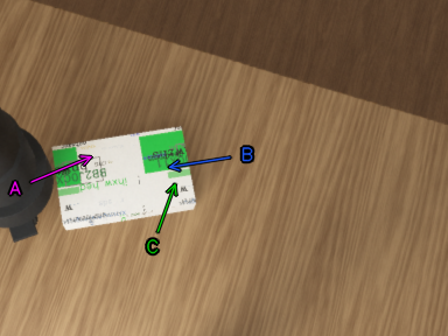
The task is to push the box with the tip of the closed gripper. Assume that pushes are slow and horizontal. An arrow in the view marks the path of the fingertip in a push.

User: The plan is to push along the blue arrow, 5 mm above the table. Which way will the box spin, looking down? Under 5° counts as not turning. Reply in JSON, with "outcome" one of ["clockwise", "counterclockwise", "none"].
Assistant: {"outcome": "none"}

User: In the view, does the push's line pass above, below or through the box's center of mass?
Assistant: Through it

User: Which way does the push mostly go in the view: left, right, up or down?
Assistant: left

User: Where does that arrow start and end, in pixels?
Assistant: From (230, 157) to (169, 167)
